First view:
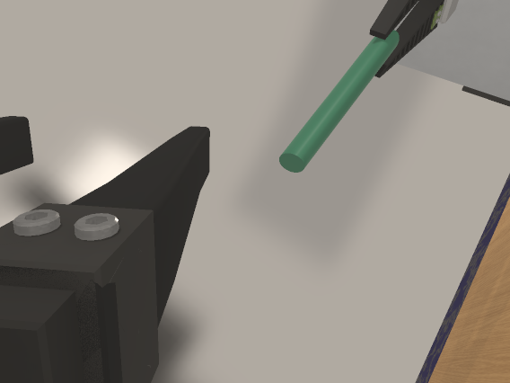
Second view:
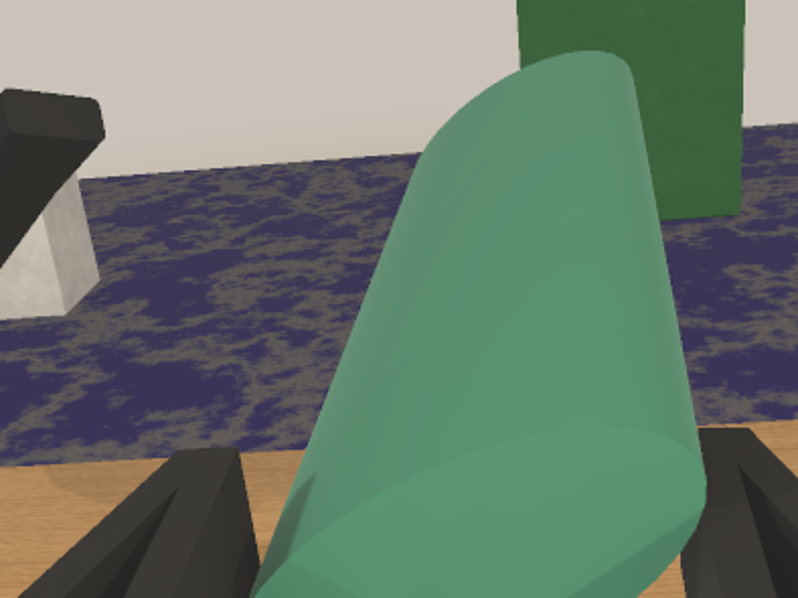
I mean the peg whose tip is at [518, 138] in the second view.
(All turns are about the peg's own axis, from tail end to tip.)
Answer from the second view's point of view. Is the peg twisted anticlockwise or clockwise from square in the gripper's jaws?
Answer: anticlockwise
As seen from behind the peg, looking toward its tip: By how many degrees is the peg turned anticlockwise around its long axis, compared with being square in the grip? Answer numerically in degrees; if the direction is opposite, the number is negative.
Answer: 29
